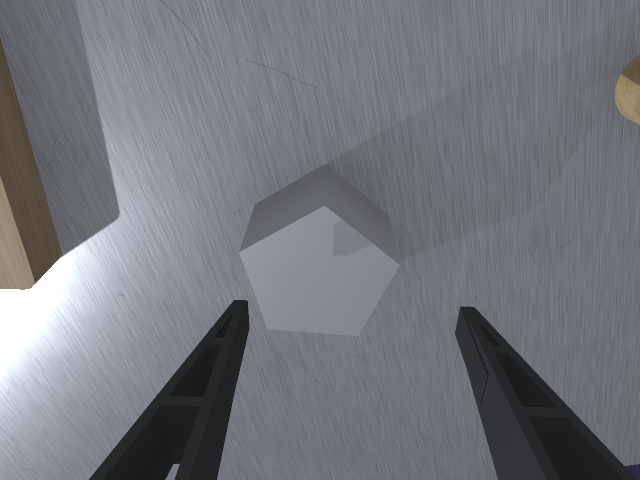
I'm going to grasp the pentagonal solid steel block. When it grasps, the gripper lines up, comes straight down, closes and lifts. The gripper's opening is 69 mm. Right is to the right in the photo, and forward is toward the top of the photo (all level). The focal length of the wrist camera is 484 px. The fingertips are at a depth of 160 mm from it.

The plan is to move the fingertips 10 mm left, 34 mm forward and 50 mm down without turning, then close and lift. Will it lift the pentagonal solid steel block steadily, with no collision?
No.
